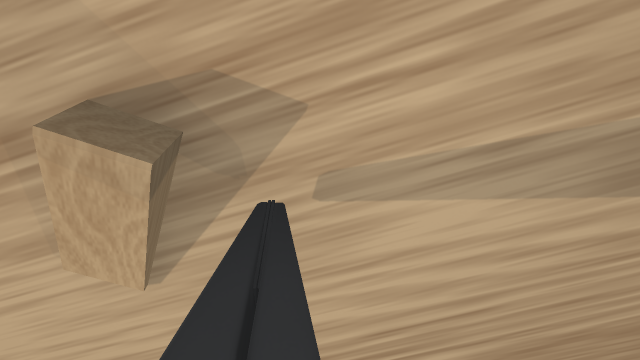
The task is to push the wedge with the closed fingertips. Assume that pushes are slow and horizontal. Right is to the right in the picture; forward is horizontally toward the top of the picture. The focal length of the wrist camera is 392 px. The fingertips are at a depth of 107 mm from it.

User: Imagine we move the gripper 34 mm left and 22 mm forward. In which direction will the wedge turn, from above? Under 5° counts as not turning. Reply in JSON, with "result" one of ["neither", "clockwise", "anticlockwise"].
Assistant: {"result": "anticlockwise"}

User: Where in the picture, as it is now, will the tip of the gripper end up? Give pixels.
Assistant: [132, 136]

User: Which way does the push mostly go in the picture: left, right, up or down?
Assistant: left
